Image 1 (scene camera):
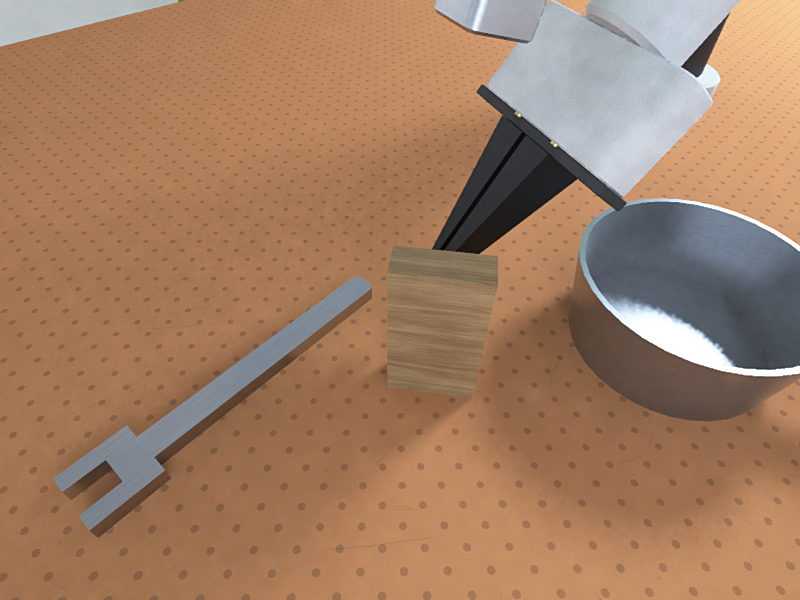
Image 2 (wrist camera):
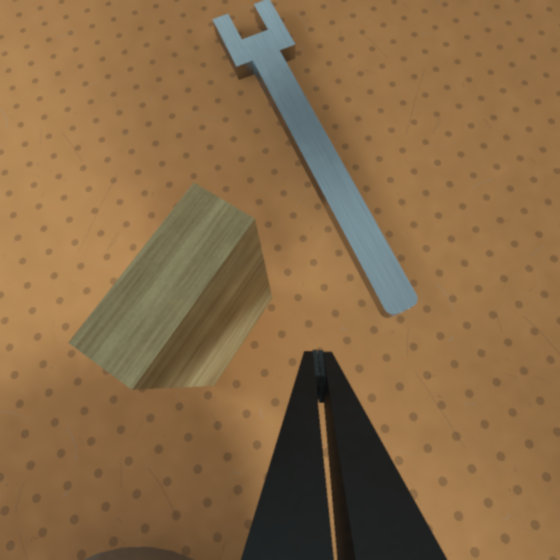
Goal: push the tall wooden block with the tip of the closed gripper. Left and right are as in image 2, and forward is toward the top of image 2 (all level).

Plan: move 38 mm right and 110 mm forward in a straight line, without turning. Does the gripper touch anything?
No.
